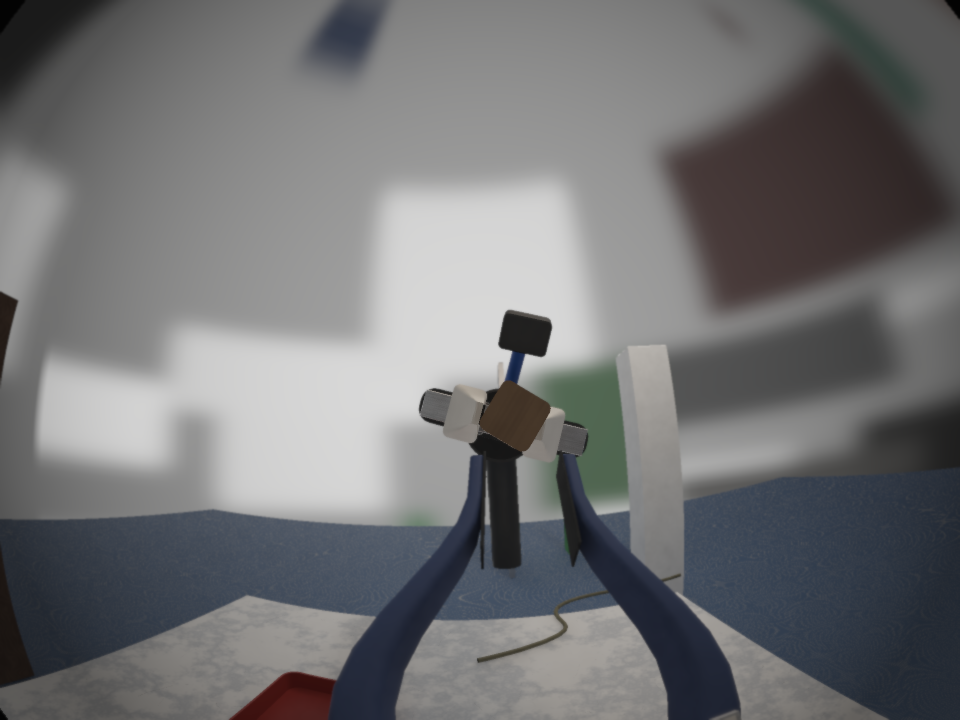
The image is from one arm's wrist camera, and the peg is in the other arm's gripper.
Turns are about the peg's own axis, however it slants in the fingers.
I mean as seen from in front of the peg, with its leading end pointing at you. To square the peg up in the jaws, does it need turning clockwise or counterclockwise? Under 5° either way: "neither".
Counterclockwise
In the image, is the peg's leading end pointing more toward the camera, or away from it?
Toward
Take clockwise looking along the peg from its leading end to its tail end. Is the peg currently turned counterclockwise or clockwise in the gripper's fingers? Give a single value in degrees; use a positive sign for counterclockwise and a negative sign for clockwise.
-17
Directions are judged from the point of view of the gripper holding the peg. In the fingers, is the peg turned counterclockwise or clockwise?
Counterclockwise
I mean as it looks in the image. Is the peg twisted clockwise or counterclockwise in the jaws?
Clockwise
